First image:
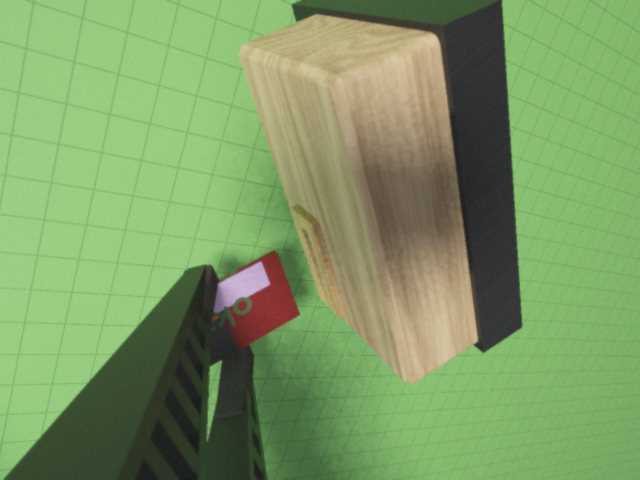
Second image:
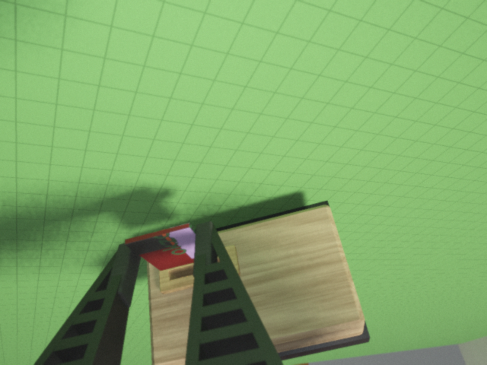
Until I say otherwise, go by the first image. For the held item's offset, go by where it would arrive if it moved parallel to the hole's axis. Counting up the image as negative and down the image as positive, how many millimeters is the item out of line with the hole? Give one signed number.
+0.8 mm
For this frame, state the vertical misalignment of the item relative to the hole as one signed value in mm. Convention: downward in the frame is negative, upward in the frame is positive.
-0.8 mm
